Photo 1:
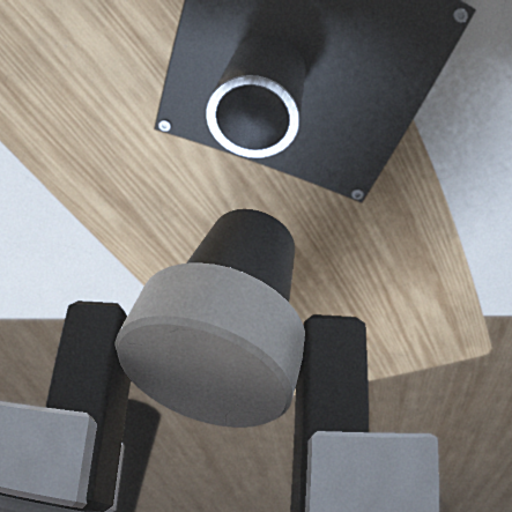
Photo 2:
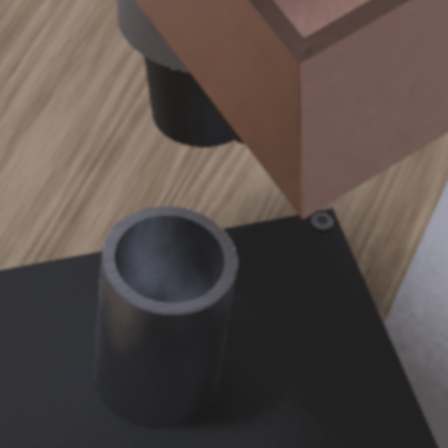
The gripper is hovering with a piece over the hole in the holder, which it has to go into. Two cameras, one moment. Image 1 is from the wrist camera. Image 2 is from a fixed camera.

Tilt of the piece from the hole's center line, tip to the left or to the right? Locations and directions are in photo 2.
Right
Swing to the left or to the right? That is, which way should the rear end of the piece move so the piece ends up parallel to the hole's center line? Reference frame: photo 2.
Right
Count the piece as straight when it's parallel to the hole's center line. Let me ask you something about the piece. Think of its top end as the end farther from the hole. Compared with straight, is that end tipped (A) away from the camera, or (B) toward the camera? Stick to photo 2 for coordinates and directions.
A
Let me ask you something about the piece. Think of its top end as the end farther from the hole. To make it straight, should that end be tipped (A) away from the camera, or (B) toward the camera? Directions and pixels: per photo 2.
B
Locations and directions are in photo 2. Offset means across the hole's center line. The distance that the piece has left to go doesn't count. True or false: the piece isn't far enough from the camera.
True
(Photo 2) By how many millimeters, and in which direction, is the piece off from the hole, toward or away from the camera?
8.6 mm toward the camera
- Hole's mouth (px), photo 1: (252, 118)
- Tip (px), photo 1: (252, 243)
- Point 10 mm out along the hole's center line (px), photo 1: (248, 131)
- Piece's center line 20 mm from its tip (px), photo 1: (230, 302)
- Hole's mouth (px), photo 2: (169, 258)
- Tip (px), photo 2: (202, 112)
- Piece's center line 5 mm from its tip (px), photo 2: (202, 95)
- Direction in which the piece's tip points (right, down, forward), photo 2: [0.03, 0.72, 0.69]
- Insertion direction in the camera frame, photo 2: [-0.02, 0.65, 0.76]
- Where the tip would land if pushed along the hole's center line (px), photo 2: (180, 288)
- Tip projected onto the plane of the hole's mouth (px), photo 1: (277, 127)
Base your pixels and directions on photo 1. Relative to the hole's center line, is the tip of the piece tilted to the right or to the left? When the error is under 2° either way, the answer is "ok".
Right
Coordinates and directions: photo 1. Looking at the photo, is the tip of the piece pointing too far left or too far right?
It's pointing too far right.
